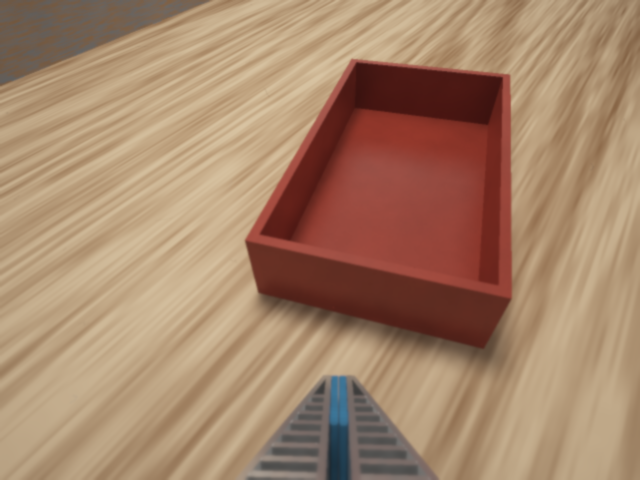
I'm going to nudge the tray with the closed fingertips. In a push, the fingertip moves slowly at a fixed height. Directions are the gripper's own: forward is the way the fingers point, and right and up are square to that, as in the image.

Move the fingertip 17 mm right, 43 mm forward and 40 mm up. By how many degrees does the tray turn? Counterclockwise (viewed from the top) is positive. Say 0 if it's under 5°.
0

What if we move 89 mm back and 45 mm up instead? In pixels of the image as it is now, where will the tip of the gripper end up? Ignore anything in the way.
(338, 388)

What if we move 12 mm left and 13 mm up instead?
(302, 361)

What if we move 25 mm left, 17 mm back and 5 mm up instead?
(249, 412)
